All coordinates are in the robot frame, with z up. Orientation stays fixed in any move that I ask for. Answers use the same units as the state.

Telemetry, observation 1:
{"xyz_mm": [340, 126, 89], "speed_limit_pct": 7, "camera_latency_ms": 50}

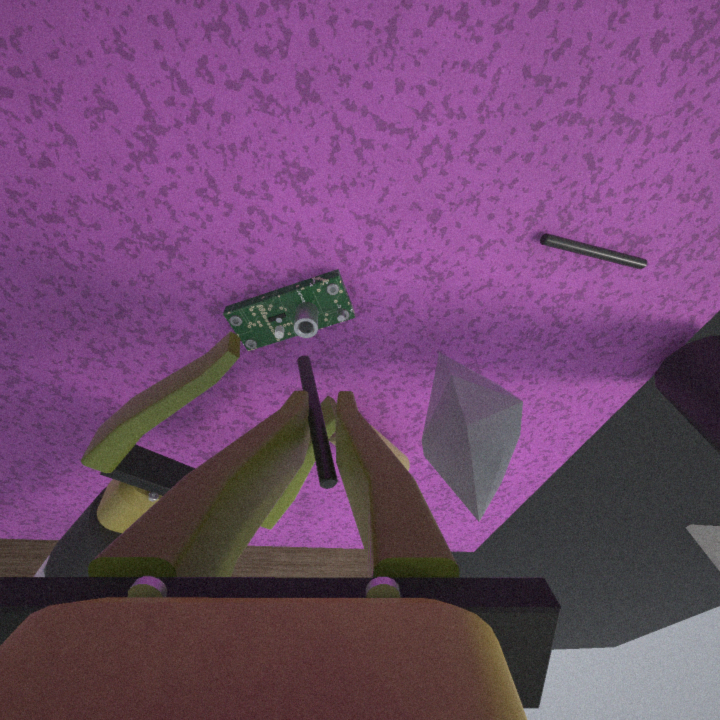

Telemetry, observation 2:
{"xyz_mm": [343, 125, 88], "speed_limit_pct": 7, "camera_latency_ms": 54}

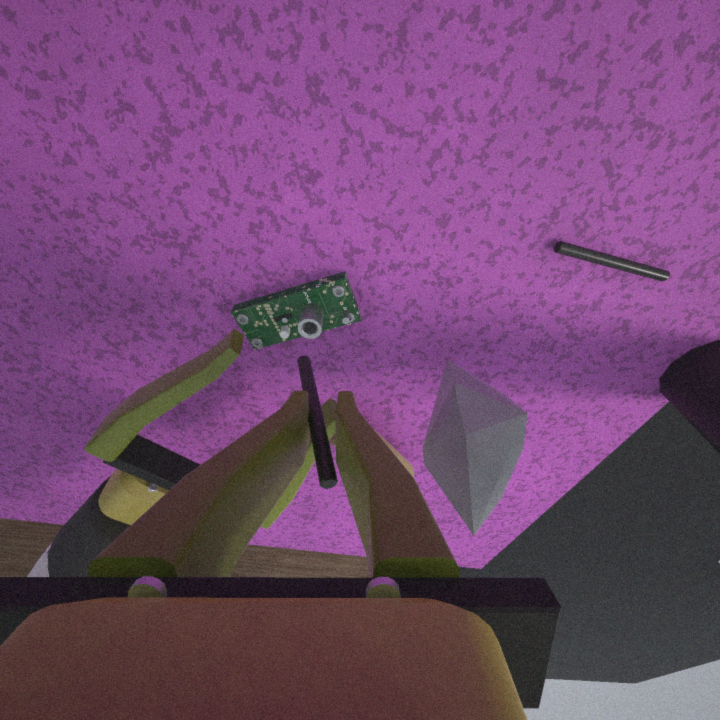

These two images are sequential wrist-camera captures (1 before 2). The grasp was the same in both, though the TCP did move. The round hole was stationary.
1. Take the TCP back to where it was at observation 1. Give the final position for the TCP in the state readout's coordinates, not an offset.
[340, 126, 89]
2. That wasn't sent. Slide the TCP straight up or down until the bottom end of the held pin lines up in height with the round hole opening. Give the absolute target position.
[343, 125, 62]
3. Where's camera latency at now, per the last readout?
54 ms
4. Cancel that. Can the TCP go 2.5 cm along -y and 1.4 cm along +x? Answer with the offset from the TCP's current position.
[14, -25, 0]
